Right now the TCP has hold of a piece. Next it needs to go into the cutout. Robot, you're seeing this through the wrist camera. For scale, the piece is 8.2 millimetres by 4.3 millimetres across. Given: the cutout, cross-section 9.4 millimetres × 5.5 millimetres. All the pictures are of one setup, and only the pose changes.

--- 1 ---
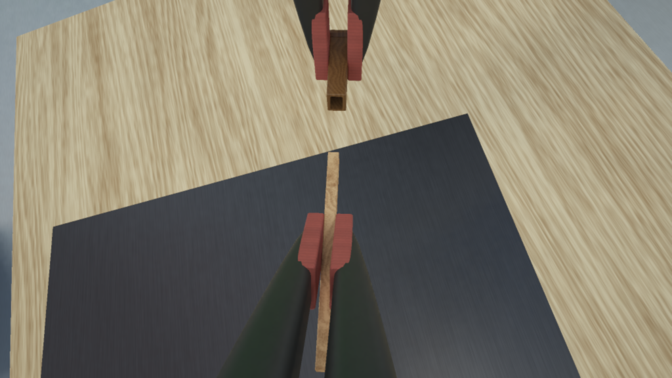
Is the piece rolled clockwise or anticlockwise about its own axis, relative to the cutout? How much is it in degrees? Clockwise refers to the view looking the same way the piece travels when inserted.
0.0 deg

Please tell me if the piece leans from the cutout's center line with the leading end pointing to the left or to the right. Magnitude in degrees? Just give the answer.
right, 0.1 deg

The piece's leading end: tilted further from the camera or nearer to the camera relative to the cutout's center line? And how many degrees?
further, 0.1 deg

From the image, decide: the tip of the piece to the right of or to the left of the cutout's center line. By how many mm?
0 mm

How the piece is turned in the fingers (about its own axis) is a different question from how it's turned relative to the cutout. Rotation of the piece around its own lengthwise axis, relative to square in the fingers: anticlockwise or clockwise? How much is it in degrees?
0.0 deg

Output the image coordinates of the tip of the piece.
(333,157)

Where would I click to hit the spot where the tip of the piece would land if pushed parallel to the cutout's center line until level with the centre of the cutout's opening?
(336,103)

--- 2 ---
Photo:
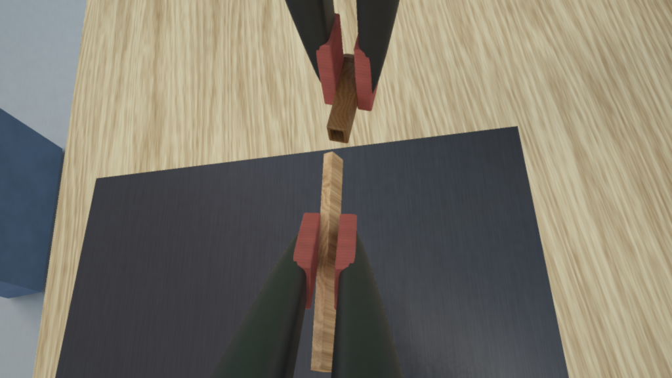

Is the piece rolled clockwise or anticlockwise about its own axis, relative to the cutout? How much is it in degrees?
anticlockwise, 28.3 deg

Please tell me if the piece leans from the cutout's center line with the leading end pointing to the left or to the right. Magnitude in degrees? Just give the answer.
left, 10.0 deg

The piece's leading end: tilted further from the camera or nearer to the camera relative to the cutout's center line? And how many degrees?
further, 6.4 deg

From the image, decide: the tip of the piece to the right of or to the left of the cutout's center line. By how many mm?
right, 1 mm

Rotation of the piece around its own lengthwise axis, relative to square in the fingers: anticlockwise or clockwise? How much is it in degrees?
anticlockwise, 30.9 deg

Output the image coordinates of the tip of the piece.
(333,157)

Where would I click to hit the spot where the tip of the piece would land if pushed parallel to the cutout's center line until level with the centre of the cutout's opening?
(338,139)

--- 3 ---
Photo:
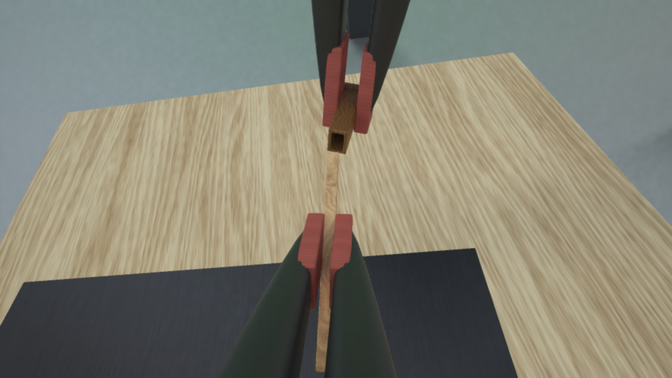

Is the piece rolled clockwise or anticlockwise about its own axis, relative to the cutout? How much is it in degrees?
anticlockwise, 2.6 deg

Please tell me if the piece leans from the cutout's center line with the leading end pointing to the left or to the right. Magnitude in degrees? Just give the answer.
left, 14.0 deg

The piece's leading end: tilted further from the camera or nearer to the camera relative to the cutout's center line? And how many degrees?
nearer, 17.7 deg

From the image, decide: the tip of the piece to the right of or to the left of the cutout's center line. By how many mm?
right, 1 mm

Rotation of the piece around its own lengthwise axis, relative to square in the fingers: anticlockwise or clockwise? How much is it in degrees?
0.0 deg

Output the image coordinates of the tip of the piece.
(333,157)

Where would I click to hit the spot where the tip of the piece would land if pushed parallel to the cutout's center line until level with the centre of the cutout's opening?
(338,142)

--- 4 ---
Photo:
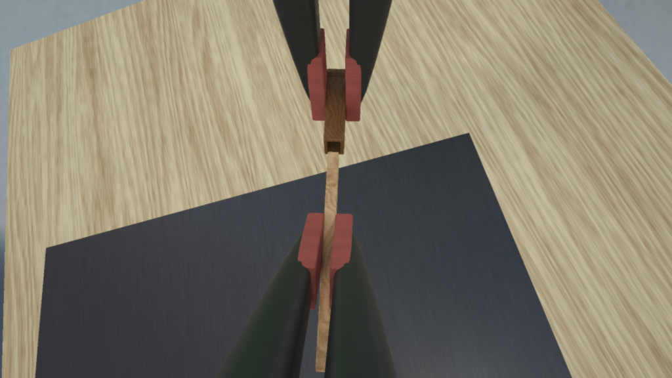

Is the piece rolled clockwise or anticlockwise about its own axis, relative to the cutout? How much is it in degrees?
0.0 deg

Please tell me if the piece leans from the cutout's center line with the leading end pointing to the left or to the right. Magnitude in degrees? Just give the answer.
0.0 deg

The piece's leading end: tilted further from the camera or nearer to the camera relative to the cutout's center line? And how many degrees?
0.0 deg

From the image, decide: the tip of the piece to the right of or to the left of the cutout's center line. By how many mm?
0 mm

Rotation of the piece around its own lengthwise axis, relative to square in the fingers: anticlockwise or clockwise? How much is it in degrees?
0.0 deg

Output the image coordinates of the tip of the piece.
(333,157)

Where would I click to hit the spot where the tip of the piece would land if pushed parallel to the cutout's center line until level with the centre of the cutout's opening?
(333,147)

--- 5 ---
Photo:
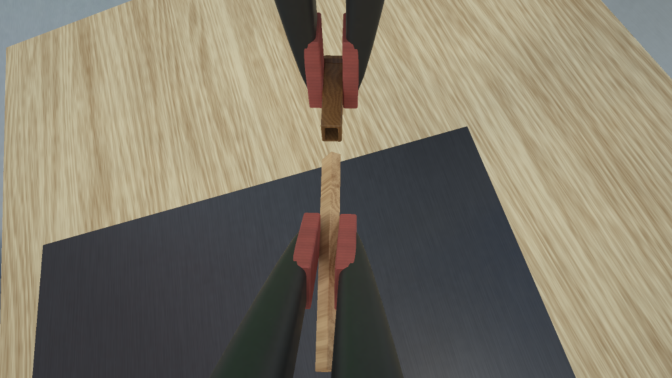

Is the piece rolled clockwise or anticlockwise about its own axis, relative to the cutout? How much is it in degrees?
clockwise, 31.5 deg

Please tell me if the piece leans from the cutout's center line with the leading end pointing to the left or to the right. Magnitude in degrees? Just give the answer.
left, 1.1 deg

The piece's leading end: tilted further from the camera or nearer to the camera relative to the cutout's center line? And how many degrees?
further, 0.2 deg

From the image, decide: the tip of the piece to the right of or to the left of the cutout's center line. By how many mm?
0 mm

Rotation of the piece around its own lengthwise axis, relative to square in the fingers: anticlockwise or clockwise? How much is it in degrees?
clockwise, 31.5 deg

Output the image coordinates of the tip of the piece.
(331,157)

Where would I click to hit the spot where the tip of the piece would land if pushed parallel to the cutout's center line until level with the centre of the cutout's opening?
(331,139)
